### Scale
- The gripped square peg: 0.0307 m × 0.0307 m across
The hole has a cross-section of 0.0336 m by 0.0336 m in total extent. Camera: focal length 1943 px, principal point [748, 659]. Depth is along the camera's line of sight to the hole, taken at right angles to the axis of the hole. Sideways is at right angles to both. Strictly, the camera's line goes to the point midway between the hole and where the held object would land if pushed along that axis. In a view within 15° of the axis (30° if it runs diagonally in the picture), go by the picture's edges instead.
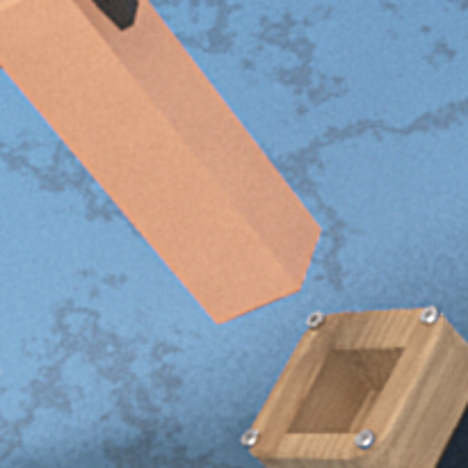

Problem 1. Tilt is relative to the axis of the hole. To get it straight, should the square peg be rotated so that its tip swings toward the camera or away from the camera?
Away from the camera
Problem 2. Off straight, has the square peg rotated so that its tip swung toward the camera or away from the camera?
Toward the camera
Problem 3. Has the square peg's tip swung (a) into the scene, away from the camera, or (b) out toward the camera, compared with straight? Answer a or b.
b
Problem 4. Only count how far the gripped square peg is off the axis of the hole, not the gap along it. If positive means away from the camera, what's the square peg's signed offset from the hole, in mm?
+9.0 mm
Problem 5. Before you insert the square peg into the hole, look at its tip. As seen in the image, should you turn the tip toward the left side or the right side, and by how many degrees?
The right side, 5 degrees
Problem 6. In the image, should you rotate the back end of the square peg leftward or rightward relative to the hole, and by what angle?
Leftward, 5°
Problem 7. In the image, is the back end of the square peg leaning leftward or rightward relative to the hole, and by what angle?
Rightward, 5°
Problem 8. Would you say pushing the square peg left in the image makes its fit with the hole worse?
No
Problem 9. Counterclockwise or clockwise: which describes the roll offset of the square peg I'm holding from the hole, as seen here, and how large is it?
Counterclockwise, 23°.
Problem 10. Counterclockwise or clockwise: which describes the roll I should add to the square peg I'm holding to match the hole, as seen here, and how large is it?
Clockwise, 23°.
